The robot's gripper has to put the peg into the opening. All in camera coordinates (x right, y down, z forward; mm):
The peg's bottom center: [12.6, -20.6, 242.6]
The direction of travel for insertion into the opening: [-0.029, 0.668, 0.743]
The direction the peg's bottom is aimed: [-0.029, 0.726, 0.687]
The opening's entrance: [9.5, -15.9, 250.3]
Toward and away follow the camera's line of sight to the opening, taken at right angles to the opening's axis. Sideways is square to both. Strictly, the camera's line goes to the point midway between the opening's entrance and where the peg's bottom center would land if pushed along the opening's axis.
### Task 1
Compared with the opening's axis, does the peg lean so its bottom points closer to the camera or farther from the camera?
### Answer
Closer
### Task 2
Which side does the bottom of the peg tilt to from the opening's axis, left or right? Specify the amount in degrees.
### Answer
0 degrees
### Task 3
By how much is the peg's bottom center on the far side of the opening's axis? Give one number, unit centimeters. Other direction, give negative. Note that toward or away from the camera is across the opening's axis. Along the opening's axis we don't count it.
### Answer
-0.14
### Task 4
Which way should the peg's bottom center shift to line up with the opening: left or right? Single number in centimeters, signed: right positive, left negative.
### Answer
-0.29
